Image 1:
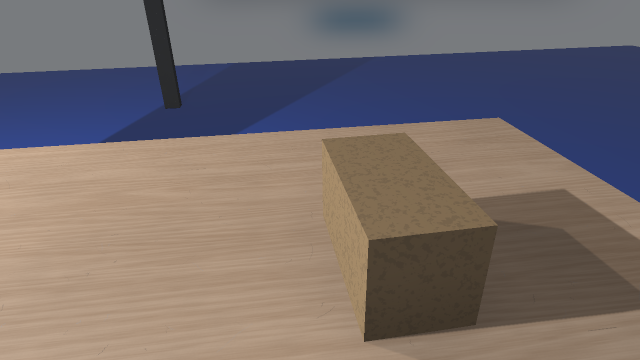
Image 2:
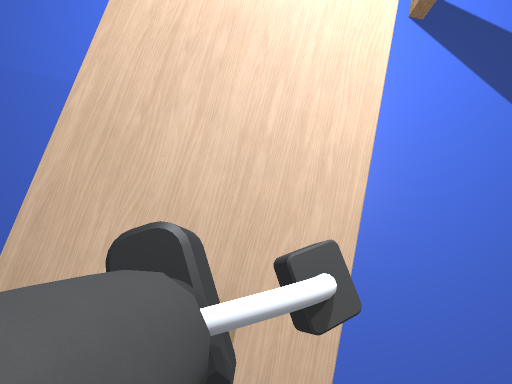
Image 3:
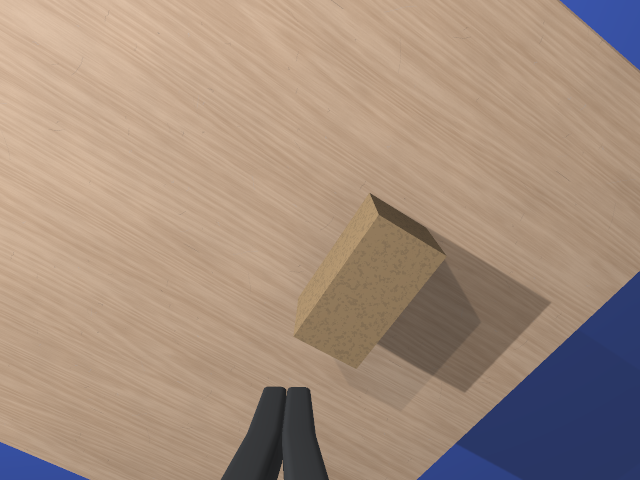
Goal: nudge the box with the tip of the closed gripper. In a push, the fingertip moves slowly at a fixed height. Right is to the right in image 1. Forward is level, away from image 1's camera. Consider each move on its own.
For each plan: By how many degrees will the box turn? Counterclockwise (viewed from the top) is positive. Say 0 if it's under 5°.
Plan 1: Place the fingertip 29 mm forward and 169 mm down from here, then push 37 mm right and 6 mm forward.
-23
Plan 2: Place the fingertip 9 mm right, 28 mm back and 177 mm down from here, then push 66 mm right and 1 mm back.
51
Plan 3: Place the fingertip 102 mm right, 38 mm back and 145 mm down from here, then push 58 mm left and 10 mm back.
-40
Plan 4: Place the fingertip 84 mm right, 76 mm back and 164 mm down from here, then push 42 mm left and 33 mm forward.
-18
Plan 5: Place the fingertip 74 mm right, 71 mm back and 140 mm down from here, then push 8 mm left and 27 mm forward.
0
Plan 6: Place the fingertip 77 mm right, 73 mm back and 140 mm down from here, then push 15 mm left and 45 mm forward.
0
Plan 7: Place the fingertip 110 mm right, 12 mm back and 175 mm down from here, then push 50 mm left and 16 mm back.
-35
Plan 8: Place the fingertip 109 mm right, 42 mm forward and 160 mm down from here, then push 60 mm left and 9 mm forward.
26
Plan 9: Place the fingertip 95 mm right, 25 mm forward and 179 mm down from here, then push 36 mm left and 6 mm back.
29
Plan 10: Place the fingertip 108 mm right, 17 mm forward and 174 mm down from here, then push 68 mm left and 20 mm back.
30
